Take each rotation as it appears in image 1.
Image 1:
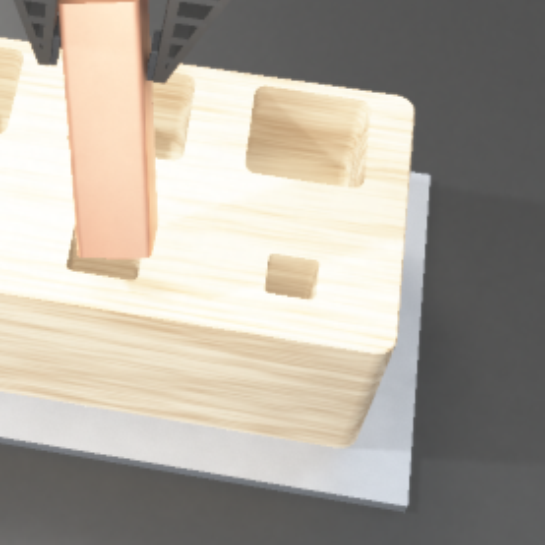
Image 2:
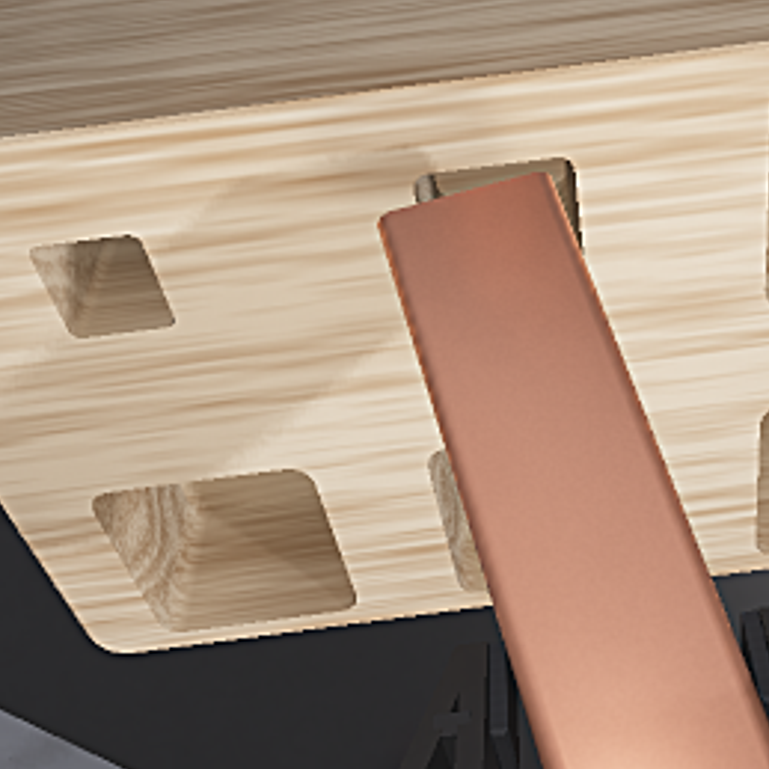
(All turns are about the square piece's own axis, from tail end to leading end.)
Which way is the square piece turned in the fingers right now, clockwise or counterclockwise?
Clockwise
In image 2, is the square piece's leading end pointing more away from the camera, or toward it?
Away
